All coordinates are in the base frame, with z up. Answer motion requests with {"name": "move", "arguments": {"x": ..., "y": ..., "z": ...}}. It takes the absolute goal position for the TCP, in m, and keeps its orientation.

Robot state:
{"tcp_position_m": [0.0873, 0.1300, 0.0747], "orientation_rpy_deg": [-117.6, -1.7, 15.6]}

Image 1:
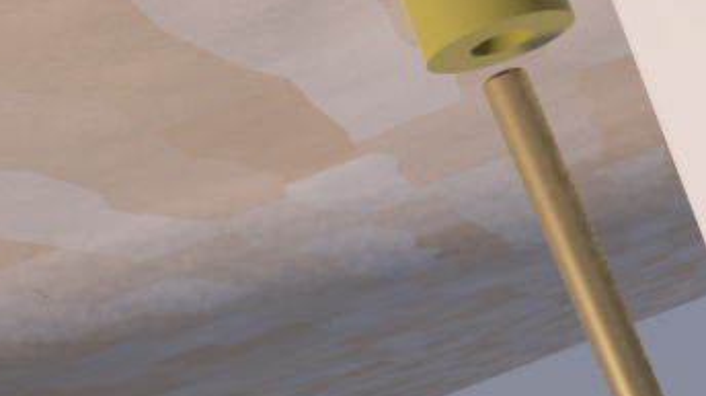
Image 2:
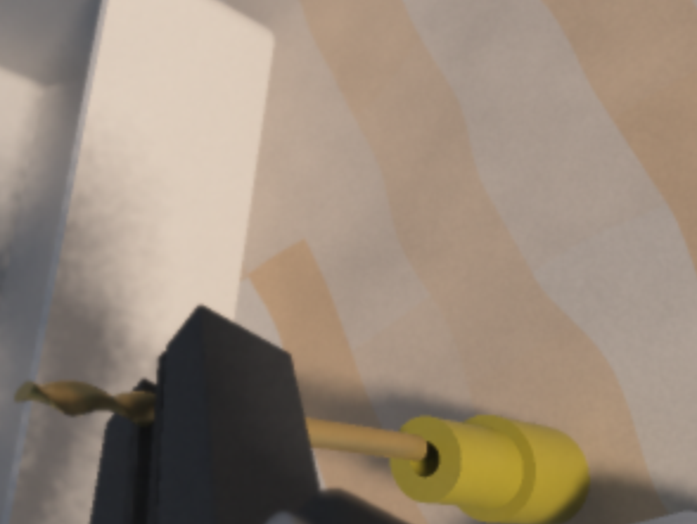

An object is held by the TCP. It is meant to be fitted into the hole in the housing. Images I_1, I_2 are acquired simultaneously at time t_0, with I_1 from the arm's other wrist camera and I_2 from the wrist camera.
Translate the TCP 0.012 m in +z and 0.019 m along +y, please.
{"name": "move", "arguments": {"x": 0.0873, "y": 0.1490, "z": 0.0867}}

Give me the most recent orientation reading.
[-117.6, -1.7, 15.6]
